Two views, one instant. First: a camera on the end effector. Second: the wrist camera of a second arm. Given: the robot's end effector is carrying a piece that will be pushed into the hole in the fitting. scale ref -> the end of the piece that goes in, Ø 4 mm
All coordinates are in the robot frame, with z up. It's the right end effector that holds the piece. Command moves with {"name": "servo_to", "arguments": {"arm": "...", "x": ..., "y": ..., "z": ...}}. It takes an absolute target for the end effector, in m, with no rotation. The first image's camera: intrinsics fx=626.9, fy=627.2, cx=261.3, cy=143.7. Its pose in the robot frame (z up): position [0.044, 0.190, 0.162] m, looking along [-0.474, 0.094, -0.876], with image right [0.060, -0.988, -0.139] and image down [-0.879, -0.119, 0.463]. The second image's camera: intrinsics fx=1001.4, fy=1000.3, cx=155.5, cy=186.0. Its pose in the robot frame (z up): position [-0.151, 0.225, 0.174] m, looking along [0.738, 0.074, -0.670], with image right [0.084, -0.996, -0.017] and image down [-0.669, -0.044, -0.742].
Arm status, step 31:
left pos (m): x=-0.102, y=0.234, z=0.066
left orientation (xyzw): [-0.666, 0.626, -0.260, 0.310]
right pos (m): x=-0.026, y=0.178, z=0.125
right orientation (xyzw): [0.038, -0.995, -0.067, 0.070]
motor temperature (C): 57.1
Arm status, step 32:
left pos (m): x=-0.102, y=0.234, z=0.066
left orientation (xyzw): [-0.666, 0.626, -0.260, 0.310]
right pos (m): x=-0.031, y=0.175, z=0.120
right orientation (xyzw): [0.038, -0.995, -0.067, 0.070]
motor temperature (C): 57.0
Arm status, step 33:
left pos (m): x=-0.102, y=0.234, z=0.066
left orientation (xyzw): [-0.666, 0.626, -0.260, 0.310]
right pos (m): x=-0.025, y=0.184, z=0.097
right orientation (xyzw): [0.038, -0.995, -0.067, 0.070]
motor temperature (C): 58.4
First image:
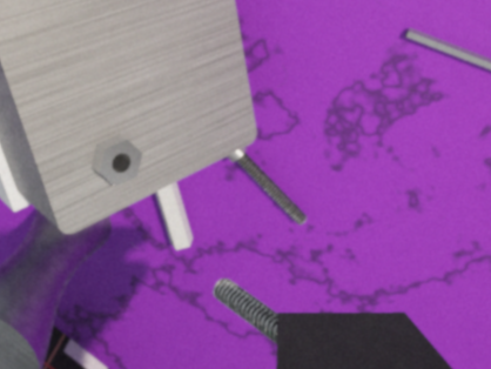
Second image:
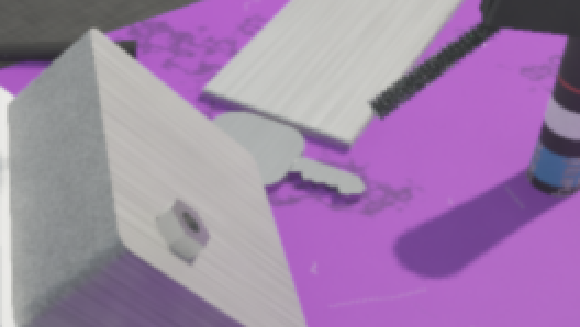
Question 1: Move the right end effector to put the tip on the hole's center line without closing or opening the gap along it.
{"name": "servo_to", "arguments": {"arm": "right", "x": -0.015, "y": 0.183, "z": 0.094}}
